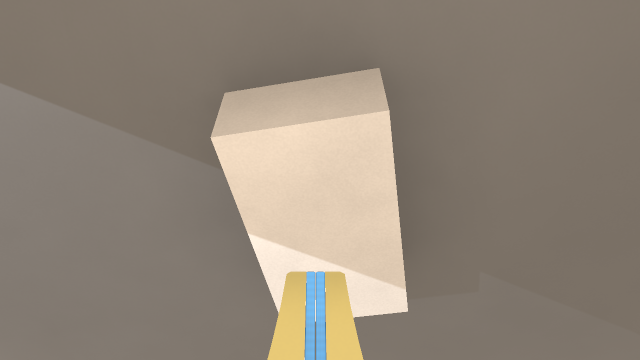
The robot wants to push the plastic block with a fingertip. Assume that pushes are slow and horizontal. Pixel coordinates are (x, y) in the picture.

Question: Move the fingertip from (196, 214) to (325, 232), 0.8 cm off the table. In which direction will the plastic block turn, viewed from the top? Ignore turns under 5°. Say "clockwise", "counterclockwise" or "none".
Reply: counterclockwise
